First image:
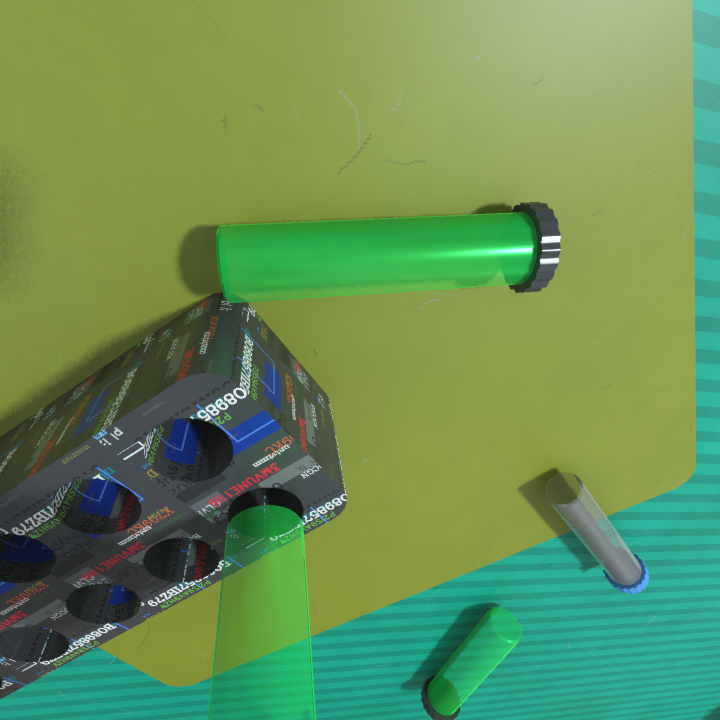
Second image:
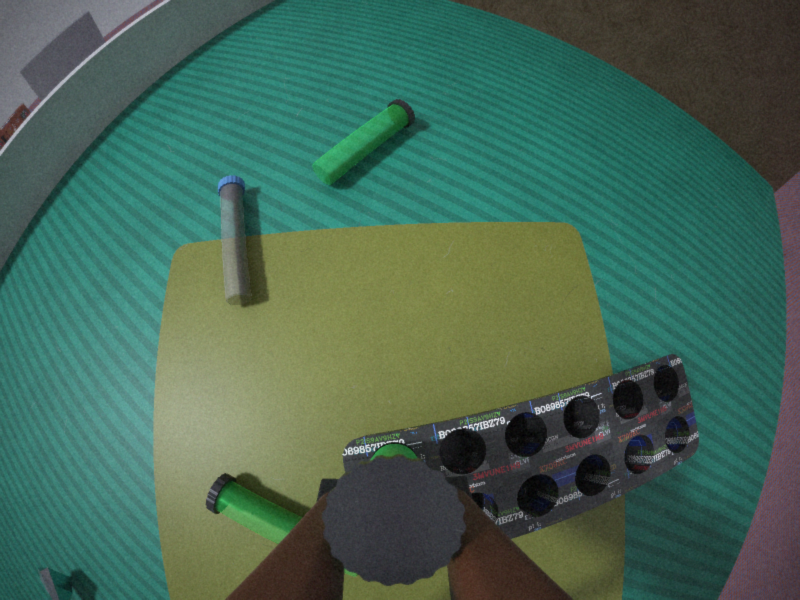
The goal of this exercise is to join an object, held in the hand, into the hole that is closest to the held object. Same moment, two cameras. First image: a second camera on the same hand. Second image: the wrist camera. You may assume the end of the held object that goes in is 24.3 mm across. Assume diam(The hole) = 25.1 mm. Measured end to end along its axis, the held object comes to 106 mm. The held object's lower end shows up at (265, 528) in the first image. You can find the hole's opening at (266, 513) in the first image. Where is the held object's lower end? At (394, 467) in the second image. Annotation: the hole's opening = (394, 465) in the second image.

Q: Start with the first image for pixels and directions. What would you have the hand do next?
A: It's lined up and straight, so slide it straight in.
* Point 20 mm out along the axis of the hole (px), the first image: (265, 567)
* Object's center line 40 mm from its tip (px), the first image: (263, 661)
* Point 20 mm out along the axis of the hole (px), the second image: (394, 470)
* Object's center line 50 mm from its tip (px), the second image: (394, 482)
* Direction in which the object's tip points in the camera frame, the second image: [-0.01, 0.35, 0.94]
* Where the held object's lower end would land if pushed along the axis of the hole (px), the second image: (394, 465)
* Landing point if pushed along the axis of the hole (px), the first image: (265, 513)
